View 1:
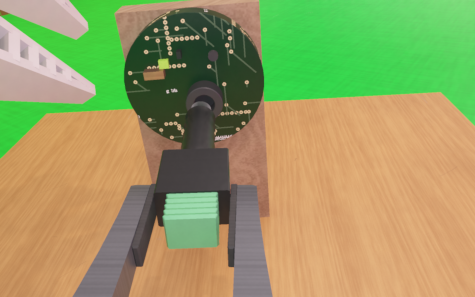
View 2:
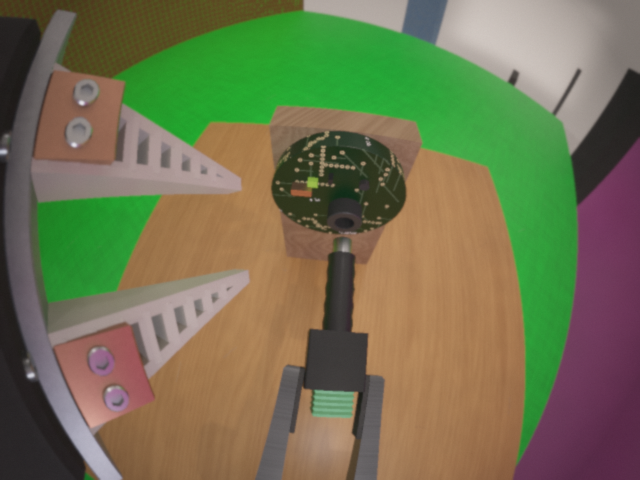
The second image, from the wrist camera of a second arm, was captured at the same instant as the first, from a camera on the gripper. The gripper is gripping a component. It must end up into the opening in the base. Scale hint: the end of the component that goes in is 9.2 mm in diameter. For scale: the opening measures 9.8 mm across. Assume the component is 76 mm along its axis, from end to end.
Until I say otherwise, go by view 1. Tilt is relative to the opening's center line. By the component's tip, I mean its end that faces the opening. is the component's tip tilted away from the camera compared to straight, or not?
no
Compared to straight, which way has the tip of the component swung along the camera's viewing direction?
Toward the camera
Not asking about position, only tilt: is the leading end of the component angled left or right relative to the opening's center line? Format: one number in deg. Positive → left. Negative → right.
+1.0
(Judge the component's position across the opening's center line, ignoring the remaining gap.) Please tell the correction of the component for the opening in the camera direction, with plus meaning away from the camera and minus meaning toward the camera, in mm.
+3 mm
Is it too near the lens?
Yes
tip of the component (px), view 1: (201, 110)
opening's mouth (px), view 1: (204, 105)
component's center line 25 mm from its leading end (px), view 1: (198, 139)
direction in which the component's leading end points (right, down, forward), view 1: [-0.05, -0.55, 0.83]
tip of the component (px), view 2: (342, 240)
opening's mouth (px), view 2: (344, 223)
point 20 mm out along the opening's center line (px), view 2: (342, 259)
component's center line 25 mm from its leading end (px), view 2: (339, 293)
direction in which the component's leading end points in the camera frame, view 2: [0.09, -0.89, 0.45]
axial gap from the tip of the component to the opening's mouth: 12 mm
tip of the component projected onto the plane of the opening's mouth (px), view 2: (343, 220)
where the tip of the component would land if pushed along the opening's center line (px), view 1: (202, 99)
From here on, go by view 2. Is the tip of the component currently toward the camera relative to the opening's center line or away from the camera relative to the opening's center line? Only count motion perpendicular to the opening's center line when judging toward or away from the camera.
toward
